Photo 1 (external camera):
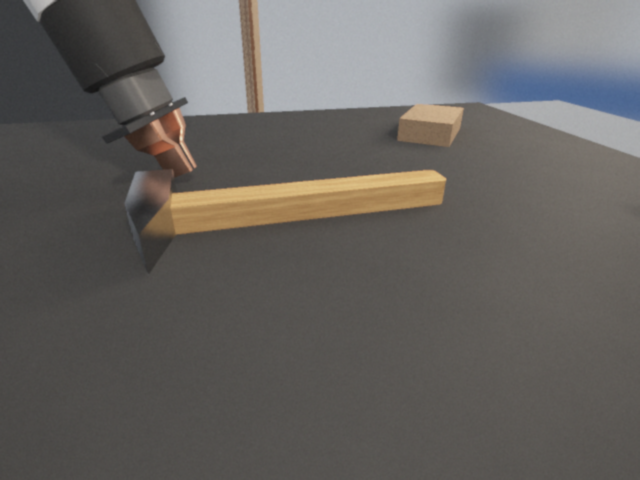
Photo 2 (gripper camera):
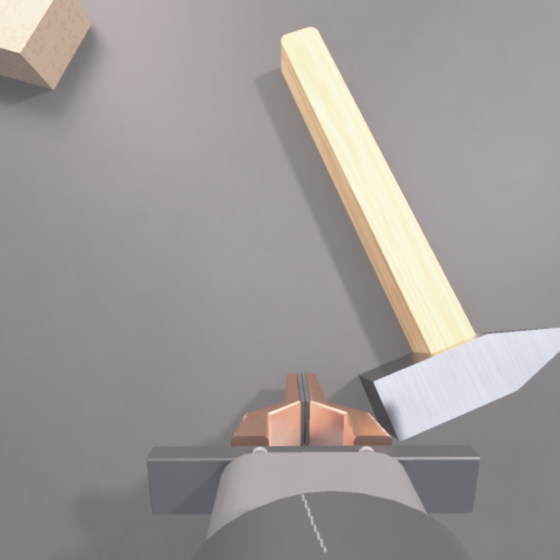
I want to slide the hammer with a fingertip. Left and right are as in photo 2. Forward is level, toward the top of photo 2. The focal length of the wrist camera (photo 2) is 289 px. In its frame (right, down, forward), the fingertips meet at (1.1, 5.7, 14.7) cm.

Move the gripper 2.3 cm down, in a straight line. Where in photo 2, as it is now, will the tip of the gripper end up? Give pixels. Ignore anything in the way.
(298, 386)

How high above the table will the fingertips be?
-1.1 cm

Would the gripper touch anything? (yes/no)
yes

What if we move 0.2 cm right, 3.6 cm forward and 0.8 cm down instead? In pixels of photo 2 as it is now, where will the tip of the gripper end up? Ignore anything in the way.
(303, 322)

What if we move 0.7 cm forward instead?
(300, 378)

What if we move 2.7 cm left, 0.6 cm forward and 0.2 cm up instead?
(247, 380)
